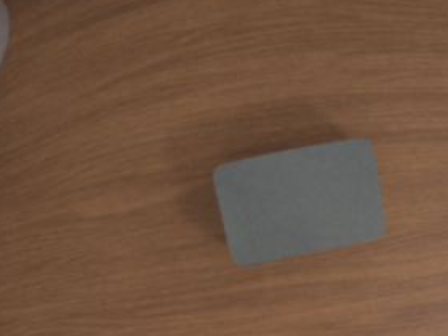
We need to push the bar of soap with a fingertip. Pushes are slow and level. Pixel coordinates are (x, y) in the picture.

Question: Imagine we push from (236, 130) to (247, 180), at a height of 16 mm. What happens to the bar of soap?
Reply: It slides, and turns counterclockwise by about 15° (seen from above).
